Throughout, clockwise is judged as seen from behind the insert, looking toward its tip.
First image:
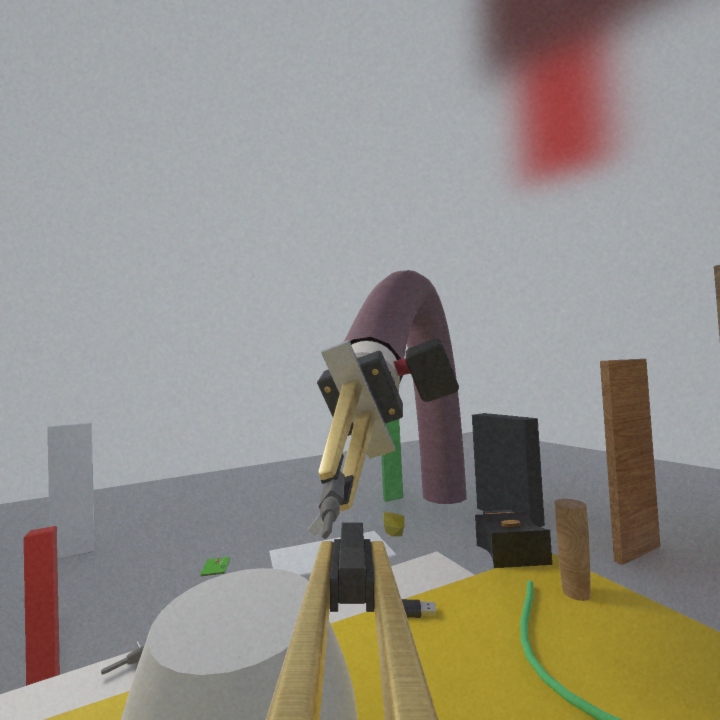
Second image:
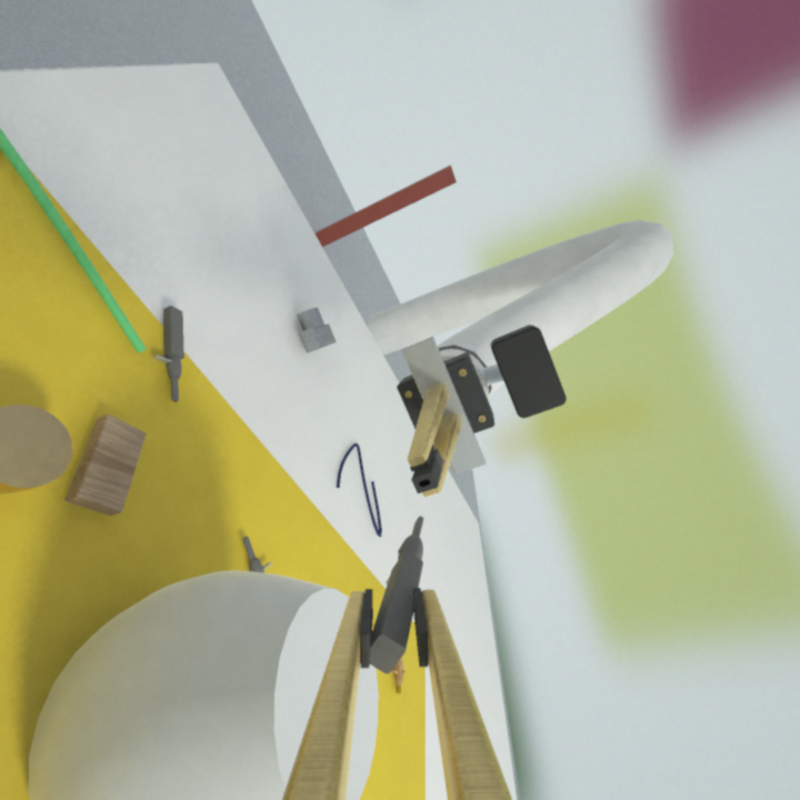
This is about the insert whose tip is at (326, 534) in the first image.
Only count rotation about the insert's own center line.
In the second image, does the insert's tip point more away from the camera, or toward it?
Away
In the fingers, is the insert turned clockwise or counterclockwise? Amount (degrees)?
Clockwise, 30°
